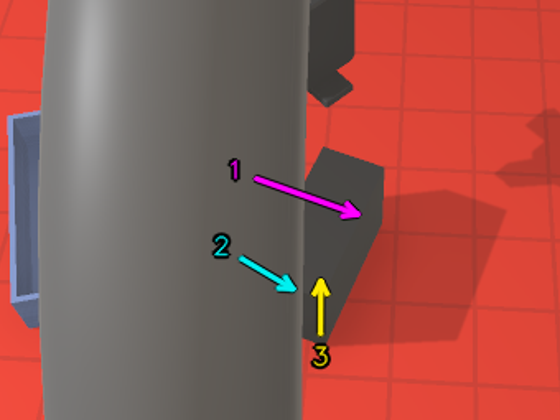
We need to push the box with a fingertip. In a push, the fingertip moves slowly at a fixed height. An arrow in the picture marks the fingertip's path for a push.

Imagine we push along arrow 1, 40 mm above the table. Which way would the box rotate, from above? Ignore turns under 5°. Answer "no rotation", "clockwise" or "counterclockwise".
clockwise
